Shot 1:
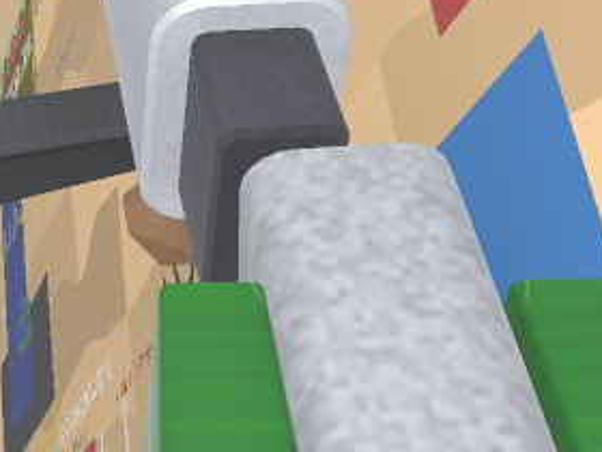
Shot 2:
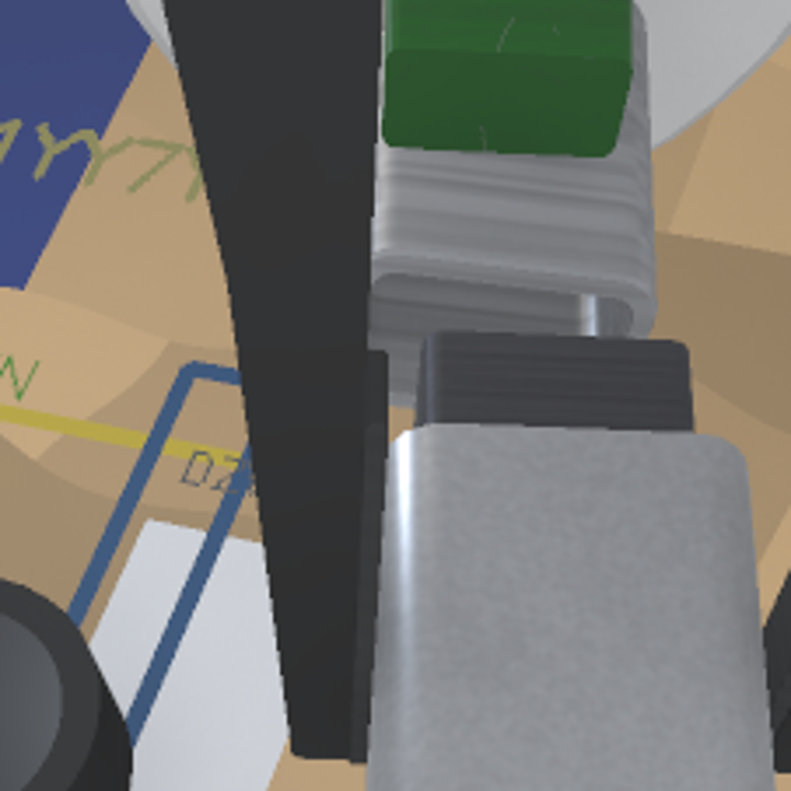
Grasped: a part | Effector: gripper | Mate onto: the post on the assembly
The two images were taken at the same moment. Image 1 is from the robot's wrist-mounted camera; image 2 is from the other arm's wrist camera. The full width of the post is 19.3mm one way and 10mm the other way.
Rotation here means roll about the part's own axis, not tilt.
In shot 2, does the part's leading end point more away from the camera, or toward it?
Toward
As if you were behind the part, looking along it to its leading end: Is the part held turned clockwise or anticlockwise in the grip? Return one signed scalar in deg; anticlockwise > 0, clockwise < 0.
5
